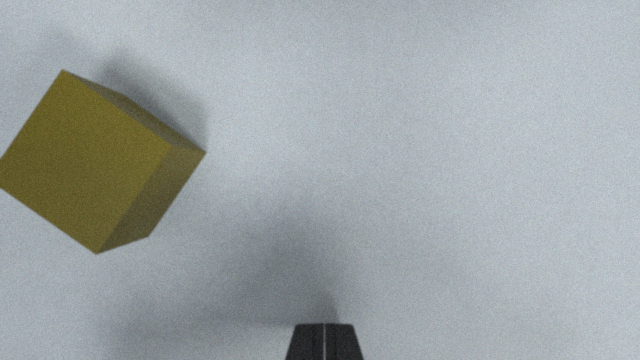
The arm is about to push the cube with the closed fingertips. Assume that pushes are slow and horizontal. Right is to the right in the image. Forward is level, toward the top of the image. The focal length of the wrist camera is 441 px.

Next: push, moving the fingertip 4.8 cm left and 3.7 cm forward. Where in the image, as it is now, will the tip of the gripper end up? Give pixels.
(117, 174)

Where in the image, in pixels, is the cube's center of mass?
(111, 164)

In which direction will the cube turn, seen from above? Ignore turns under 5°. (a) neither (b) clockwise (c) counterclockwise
b

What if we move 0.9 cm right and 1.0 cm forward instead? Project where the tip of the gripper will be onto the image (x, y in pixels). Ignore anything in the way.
(362, 289)
